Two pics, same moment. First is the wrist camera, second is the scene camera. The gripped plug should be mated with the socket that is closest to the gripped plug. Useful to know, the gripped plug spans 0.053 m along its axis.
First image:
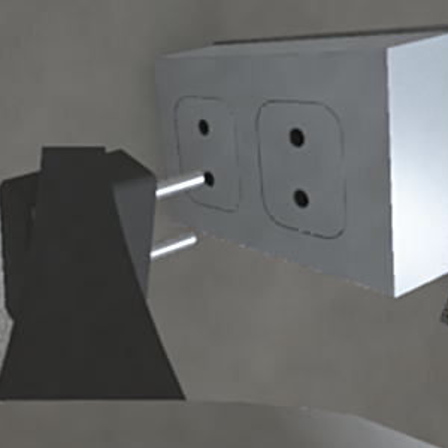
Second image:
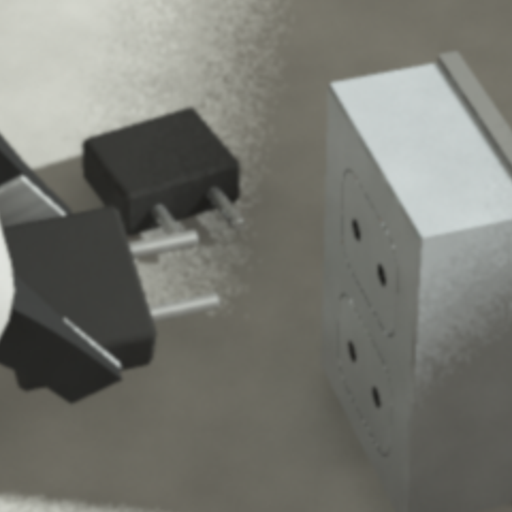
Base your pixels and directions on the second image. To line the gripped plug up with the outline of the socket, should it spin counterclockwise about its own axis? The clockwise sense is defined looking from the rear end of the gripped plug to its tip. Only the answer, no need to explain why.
Yes
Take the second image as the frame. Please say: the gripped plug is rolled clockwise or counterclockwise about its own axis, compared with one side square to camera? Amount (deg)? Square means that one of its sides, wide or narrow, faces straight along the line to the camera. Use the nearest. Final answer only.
30 degrees counterclockwise
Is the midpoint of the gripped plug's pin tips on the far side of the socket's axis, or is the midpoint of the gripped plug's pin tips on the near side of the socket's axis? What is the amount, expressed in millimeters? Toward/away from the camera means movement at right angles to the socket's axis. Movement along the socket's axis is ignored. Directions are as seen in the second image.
3.1 mm to the near side
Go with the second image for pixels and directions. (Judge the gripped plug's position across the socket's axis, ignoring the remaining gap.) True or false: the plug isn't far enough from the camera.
True
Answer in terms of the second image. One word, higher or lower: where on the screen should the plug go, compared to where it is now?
lower
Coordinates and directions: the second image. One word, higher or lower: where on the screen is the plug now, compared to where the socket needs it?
higher
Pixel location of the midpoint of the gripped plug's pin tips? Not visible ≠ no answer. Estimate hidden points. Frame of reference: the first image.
[195, 207]
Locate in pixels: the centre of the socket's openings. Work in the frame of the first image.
[298, 168]
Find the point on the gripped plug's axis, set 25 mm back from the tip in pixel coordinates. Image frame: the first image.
[115, 234]
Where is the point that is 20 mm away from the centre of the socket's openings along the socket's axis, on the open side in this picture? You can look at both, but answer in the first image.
[248, 185]
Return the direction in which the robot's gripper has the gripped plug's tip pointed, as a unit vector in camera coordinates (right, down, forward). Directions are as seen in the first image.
[0.88, -0.25, 0.41]
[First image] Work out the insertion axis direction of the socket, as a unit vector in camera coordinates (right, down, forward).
[0.88, -0.25, 0.41]
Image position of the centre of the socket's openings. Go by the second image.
[368, 252]
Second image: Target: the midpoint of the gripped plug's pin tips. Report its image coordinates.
[206, 268]
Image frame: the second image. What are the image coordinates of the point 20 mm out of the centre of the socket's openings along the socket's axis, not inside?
[295, 267]
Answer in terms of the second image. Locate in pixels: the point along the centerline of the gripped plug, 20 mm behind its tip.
[130, 284]
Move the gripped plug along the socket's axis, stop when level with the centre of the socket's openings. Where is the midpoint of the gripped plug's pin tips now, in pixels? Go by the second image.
[368, 235]
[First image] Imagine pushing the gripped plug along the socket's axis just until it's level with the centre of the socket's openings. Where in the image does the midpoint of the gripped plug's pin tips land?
[312, 169]
